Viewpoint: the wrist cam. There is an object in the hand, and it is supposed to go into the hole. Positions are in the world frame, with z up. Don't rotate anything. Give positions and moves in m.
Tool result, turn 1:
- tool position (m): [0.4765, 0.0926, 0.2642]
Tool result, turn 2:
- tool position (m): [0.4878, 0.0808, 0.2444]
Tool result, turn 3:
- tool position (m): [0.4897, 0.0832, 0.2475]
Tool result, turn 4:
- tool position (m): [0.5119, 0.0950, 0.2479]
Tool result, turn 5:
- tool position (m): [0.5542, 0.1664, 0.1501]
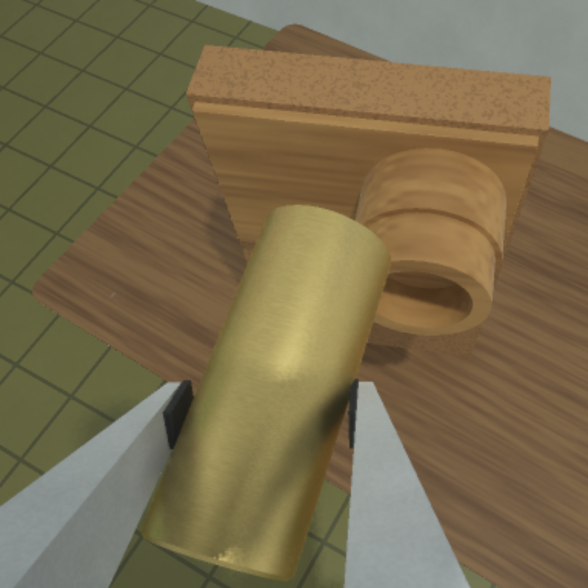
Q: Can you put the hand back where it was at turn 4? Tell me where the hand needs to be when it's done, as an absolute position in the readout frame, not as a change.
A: [0.5119, 0.0950, 0.2479]
